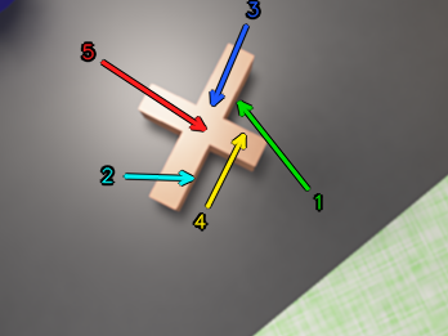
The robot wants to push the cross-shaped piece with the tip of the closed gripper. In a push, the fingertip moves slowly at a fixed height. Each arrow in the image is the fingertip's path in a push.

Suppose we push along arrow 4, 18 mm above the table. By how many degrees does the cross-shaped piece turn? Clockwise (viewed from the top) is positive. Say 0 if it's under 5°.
-25
